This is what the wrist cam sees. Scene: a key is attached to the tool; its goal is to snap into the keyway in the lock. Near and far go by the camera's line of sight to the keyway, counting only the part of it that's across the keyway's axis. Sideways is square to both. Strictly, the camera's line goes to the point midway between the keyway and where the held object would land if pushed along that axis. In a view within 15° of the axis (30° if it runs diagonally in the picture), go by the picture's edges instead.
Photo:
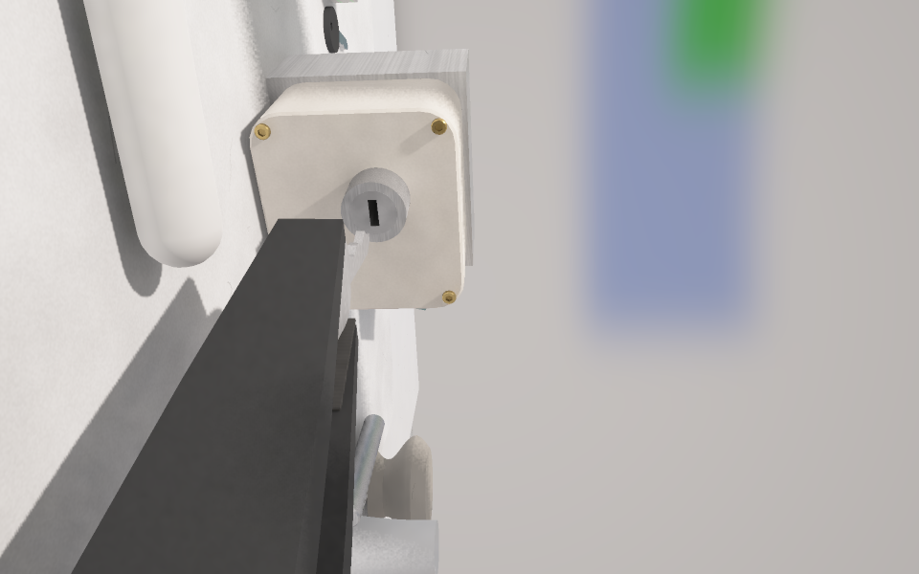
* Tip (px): (365, 236)
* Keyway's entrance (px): (373, 213)
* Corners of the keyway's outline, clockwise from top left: (367, 199), (376, 199), (379, 225), (370, 226)
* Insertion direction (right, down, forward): [0.04, -0.52, 0.85]
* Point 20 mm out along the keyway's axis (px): (363, 243)
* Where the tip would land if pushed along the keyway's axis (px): (368, 227)
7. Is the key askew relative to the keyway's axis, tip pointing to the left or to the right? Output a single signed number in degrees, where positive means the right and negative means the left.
+5.8
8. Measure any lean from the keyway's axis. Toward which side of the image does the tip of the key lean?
Right
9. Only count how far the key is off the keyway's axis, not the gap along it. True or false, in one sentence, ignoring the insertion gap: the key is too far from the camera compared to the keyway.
True, it is too far from the camera.
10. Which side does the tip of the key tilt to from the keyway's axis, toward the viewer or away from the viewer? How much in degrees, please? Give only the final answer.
3.5° away
